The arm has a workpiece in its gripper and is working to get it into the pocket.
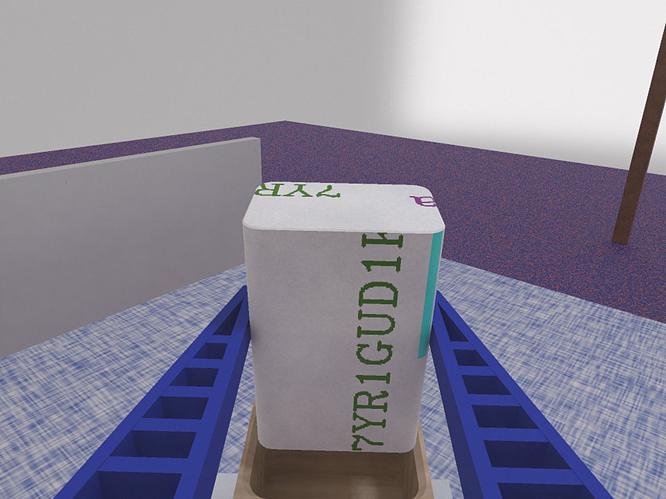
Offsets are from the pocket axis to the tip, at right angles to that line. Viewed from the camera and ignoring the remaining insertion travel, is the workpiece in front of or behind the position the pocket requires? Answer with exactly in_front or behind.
behind

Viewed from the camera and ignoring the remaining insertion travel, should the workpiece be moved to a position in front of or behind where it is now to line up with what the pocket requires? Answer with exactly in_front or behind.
in_front

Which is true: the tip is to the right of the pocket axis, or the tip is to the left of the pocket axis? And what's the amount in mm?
0.4 mm right

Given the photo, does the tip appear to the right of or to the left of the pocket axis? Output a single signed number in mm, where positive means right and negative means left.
0.4
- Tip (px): [337, 412]
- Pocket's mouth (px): [334, 448]
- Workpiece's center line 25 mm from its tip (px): [339, 349]
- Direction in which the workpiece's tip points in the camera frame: [-0.02, 0.89, 0.46]
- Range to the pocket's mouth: 16.6 cm
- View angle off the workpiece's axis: 44°
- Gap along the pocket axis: 7.6 mm
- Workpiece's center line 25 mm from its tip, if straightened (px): [339, 349]
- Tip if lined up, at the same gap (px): [335, 430]
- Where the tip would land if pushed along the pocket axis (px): [336, 429]
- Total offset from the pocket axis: 7.5 mm
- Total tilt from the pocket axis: 0°
